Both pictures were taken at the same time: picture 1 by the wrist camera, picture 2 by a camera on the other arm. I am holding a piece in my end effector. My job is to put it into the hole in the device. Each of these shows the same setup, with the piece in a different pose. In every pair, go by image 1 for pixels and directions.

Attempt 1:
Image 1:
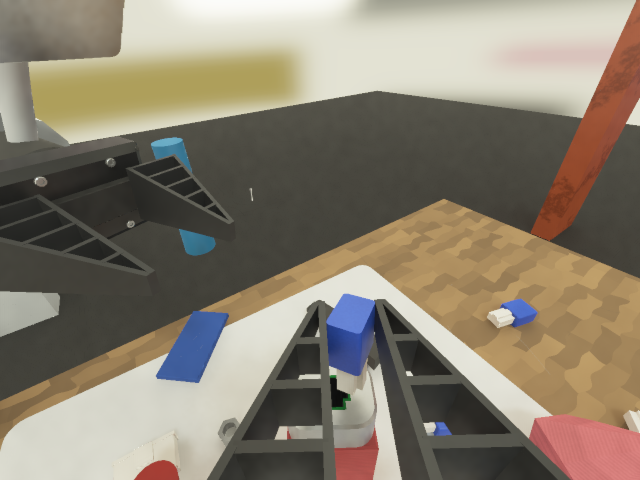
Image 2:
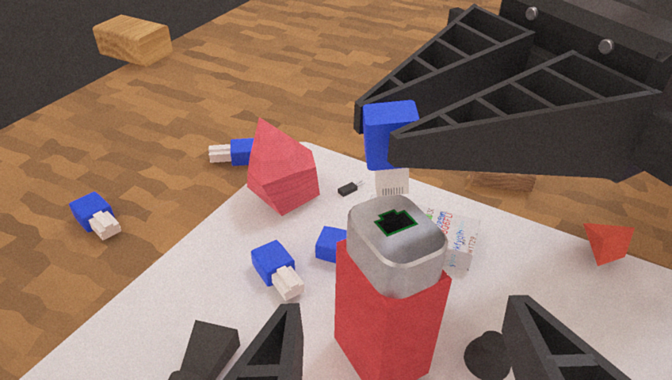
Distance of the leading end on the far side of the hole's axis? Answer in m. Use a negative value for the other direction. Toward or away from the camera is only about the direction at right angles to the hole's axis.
-0.0006
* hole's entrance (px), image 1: (333, 391)

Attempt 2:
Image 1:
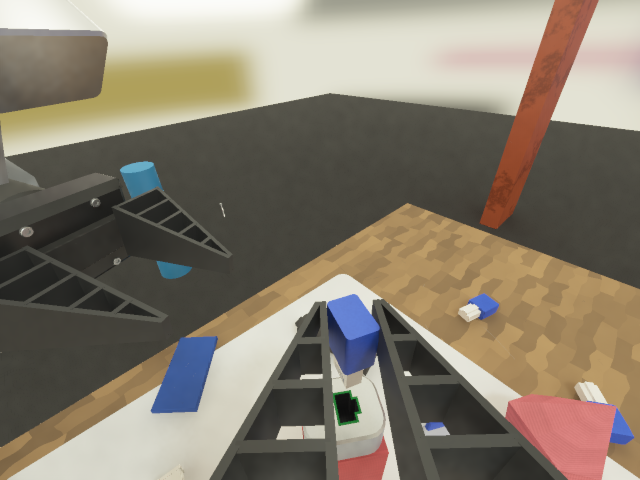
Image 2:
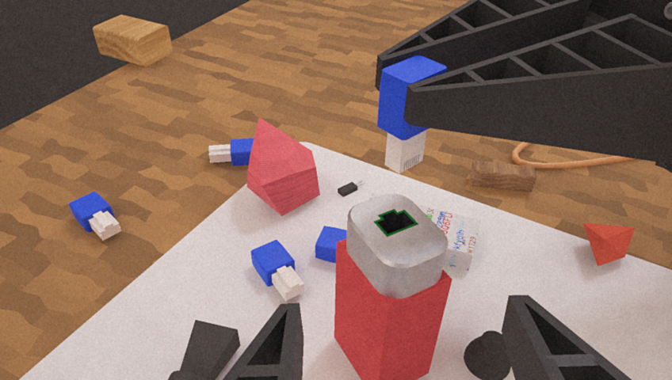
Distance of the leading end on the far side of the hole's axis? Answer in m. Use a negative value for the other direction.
0.0000
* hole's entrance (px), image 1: (344, 407)

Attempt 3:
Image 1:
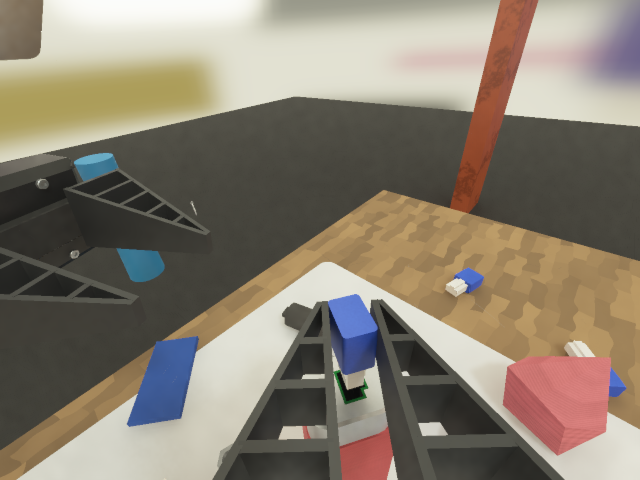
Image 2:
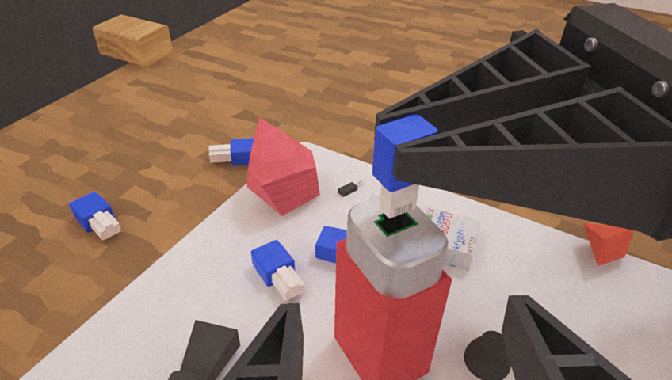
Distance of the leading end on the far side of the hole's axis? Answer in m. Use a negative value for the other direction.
0.0001
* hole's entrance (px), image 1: (349, 384)

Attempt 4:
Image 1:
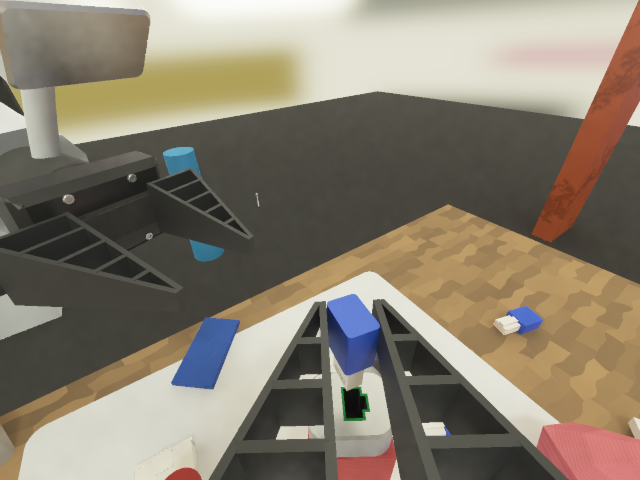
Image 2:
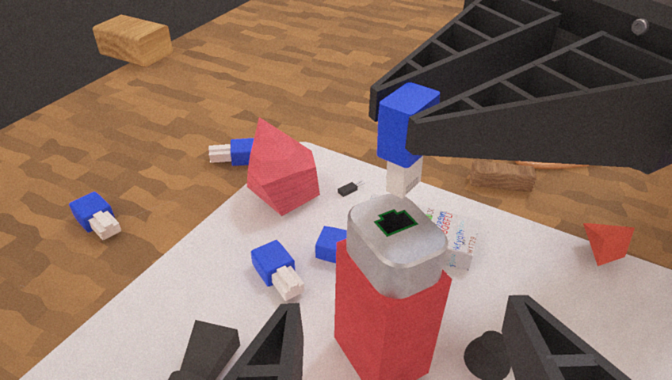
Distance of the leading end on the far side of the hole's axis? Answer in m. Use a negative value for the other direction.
0.0006
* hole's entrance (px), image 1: (352, 402)

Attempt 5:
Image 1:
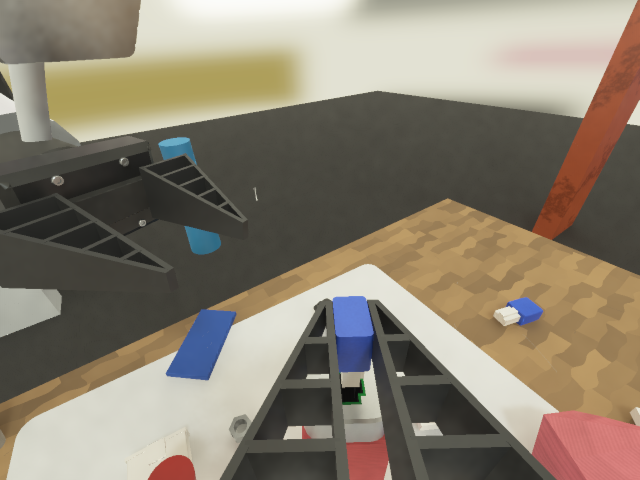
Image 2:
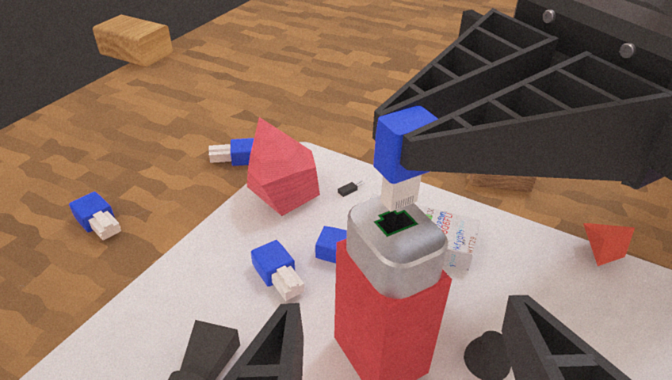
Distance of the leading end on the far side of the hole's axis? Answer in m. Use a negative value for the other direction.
0.0000
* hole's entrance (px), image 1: (348, 387)
